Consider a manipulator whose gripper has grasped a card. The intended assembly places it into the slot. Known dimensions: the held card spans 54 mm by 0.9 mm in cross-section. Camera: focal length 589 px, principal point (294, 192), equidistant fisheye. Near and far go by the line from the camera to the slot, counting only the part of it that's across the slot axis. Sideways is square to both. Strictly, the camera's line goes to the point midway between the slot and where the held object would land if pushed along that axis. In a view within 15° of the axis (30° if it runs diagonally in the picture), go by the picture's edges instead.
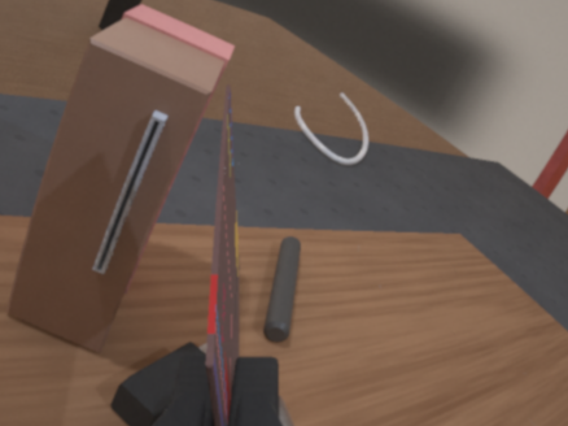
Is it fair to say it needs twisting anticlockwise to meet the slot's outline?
No
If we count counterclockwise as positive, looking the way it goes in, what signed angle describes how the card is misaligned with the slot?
26.5°
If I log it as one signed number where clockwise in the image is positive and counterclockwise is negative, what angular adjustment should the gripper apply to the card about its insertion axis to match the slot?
26.5°
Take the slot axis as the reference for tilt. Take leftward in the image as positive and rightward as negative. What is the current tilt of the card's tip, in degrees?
5.3°
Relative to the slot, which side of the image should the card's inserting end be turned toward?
Right
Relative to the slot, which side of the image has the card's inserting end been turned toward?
Left
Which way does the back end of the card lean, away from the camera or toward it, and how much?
Away from the camera, 5.3 degrees.
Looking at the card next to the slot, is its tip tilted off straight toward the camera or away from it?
Its tip is tilted off toward the camera.
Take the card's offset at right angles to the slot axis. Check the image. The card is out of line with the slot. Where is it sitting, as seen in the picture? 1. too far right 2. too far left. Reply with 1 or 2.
1
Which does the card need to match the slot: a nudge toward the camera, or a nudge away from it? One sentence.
It needs a nudge away from the camera.
